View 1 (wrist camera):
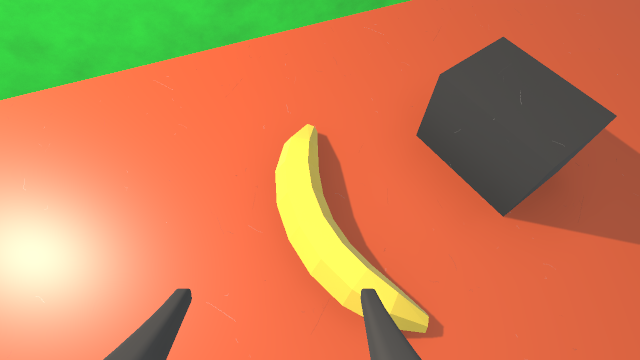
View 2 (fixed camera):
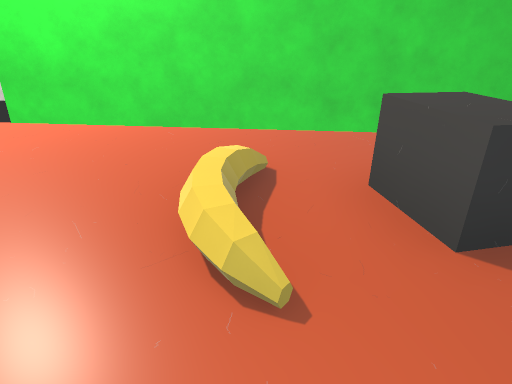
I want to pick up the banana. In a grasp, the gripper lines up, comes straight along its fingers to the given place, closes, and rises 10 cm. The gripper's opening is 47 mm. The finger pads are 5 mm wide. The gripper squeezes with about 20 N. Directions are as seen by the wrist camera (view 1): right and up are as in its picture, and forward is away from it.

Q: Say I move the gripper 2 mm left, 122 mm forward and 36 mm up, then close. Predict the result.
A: It's held firmly, and lifts cleanly.

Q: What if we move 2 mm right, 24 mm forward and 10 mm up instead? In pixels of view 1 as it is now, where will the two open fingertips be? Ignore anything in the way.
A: [221, 243] and [358, 244]

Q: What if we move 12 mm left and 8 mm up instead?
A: [147, 264] and [317, 264]

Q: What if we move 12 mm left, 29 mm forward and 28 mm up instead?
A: [184, 191] and [317, 191]
